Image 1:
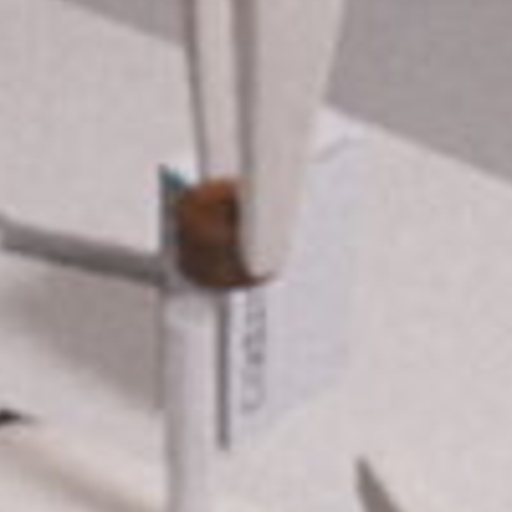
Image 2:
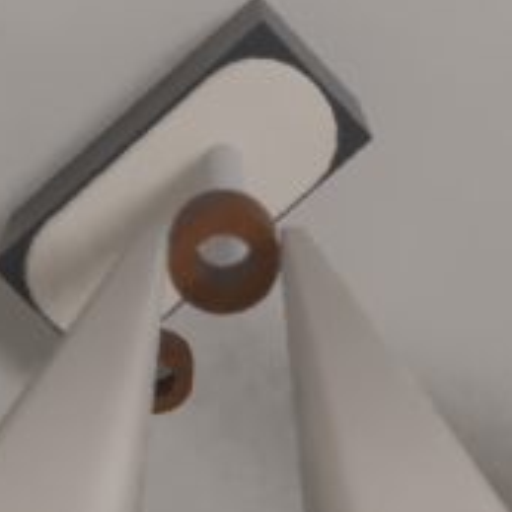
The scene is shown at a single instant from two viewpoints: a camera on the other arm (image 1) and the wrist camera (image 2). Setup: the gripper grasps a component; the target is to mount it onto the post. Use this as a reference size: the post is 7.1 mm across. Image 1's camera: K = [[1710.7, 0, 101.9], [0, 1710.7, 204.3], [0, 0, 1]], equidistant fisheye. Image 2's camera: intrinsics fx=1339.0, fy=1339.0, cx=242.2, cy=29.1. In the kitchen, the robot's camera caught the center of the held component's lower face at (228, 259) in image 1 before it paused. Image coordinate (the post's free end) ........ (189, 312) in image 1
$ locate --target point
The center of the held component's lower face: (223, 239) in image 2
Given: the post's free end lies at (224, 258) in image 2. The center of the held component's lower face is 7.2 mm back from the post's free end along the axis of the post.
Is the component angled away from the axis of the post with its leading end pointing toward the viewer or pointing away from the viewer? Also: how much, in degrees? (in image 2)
0°

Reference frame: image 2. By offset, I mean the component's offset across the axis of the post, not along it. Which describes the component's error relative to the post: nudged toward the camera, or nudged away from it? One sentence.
It's nudged toward the camera.

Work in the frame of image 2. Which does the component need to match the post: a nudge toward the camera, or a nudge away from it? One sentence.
It needs a nudge away from the camera.
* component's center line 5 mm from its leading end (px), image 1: (229, 229)
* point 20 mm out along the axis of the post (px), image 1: (188, 189)
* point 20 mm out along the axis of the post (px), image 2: (226, 316)
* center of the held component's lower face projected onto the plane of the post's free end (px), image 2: (222, 221)
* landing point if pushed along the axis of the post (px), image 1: (228, 302)
